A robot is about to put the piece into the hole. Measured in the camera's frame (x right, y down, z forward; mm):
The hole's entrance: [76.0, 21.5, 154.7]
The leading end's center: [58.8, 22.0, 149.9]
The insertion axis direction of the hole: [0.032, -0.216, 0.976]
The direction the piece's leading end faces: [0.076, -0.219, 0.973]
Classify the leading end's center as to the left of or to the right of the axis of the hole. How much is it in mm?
left, 17.1 mm
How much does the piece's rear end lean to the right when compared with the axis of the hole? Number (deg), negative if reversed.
-3
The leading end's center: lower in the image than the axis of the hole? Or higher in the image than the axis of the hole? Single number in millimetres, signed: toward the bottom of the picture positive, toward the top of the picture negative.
-0.6
